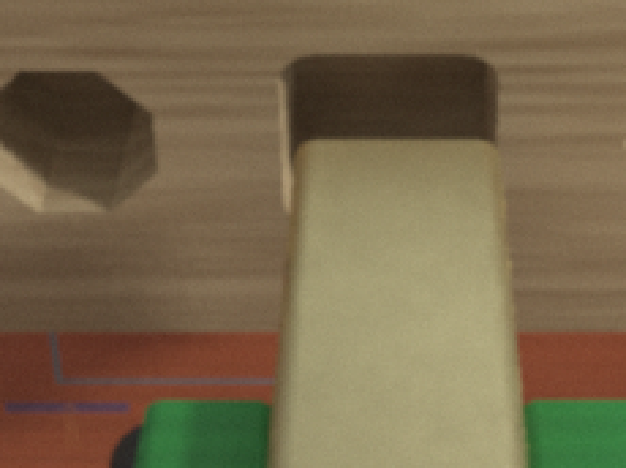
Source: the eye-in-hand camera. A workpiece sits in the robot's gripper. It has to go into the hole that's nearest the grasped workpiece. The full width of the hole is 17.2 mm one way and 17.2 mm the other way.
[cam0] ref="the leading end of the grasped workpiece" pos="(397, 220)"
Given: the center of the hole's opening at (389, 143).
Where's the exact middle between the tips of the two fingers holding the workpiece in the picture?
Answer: (397, 466)
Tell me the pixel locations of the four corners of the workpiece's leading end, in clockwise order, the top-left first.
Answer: (293, 140), (501, 140), (495, 296), (299, 296)
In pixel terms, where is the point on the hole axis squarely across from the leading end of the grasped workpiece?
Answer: (388, 213)
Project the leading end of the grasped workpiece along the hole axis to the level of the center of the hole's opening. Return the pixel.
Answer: (397, 150)
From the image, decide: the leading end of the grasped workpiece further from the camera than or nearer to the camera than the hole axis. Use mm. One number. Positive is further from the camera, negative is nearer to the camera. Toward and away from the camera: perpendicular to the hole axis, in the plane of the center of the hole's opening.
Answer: 1
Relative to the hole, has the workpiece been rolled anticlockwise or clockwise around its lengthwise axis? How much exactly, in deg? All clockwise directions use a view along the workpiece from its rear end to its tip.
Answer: 0 degrees
